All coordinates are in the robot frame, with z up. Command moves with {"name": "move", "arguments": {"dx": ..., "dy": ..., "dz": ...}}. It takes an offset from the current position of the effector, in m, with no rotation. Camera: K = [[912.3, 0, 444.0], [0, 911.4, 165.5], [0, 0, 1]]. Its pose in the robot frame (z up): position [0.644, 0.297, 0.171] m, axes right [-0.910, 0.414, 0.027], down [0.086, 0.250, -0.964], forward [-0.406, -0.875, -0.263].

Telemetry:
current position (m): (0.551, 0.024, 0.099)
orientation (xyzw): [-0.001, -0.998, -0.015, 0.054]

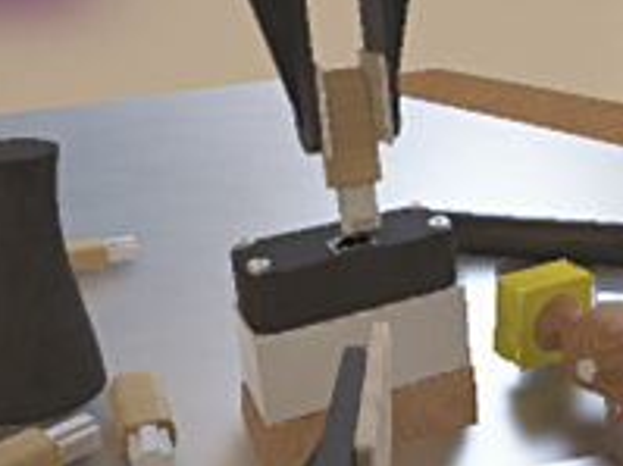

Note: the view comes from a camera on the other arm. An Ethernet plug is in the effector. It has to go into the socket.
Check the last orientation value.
[-0.001, -0.998, -0.015, 0.054]
